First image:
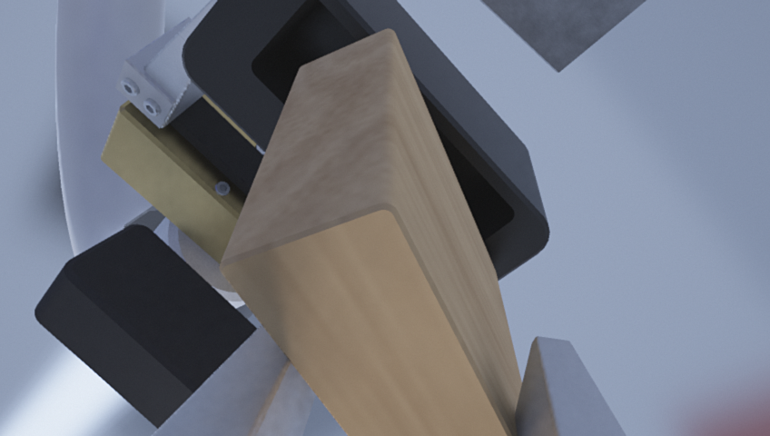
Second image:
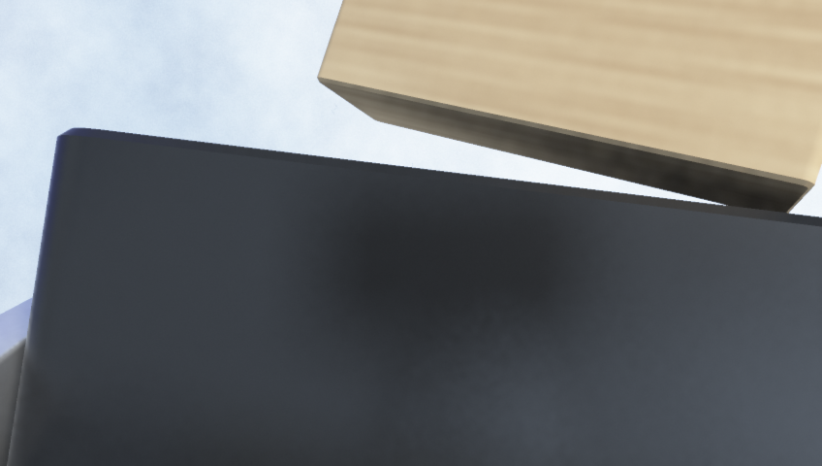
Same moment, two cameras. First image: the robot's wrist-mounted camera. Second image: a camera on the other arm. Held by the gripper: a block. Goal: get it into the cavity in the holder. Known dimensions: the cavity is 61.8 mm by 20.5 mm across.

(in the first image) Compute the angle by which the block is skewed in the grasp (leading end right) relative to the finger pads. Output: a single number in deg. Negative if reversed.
-7.8

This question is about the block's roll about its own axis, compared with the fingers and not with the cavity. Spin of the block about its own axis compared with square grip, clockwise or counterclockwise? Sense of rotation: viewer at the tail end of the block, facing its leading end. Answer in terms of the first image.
counterclockwise

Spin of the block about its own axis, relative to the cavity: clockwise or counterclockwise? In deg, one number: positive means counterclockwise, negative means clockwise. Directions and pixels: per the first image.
-21.3

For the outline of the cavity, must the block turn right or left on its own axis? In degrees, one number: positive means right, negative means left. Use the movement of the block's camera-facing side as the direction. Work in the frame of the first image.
-21.3

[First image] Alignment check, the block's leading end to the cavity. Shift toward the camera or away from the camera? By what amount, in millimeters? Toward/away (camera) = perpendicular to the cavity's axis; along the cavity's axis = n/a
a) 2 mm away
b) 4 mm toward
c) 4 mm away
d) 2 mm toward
b

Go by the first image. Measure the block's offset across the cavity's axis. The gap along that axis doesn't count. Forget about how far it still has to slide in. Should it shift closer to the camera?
Yes

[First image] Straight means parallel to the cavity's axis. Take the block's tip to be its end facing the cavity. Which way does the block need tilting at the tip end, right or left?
Right

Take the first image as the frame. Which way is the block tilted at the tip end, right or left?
Left

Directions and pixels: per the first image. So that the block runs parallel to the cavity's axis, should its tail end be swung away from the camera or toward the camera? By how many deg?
5.7° toward

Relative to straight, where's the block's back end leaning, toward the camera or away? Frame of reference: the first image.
It's leaning away from the camera.
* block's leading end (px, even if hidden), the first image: (408, 183)
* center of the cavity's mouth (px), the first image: (386, 143)
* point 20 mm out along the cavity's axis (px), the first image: (370, 178)
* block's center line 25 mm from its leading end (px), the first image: (412, 261)
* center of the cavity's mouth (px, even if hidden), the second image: (465, 197)
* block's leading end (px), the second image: (534, 145)
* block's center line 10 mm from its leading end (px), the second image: (558, 71)
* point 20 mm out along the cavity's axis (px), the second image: (485, 45)
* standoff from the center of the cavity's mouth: 8 mm
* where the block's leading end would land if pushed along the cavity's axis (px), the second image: (526, 205)
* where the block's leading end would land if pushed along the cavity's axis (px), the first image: (412, 169)
